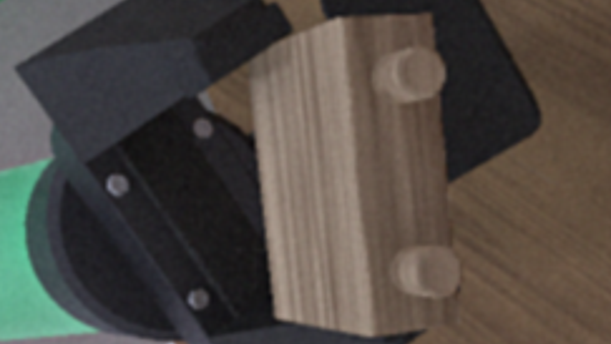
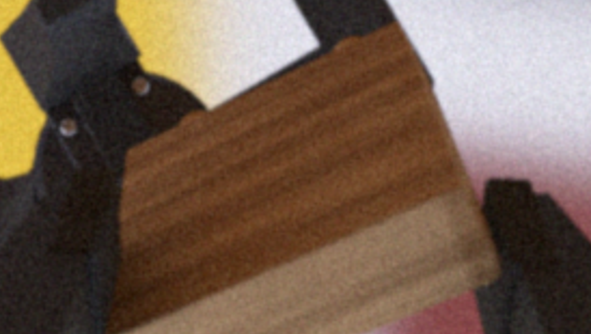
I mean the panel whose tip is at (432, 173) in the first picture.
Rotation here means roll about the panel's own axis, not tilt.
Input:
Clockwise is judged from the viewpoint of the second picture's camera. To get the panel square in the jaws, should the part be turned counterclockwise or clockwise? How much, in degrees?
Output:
28 degrees clockwise

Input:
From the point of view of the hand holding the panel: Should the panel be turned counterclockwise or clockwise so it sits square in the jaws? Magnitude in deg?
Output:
28 degrees clockwise

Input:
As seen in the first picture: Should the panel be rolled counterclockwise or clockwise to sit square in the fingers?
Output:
Counterclockwise

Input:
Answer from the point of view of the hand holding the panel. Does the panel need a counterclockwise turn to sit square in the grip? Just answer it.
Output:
No
